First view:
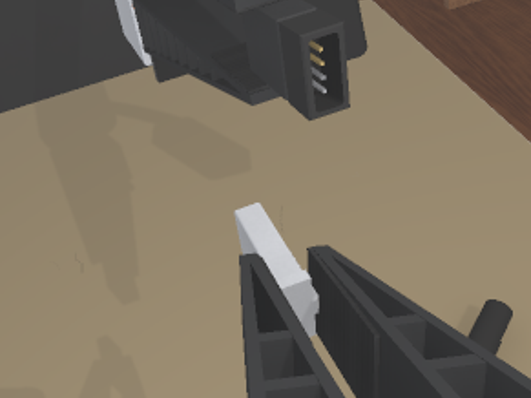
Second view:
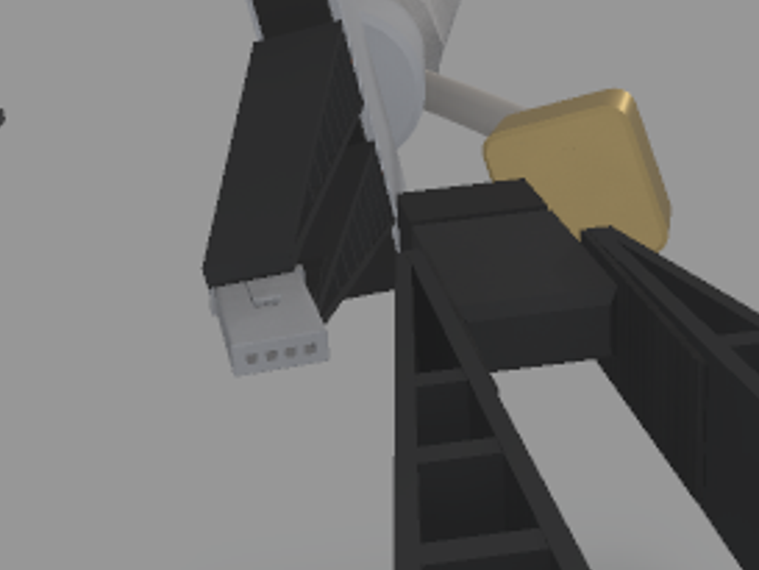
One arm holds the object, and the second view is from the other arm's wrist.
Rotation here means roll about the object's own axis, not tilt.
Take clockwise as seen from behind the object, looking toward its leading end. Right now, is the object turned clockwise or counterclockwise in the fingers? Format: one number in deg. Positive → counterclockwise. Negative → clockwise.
11

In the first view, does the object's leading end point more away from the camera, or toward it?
away

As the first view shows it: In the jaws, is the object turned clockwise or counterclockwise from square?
counterclockwise

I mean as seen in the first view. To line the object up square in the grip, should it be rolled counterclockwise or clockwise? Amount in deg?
11° clockwise

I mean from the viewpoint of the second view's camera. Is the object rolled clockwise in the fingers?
yes
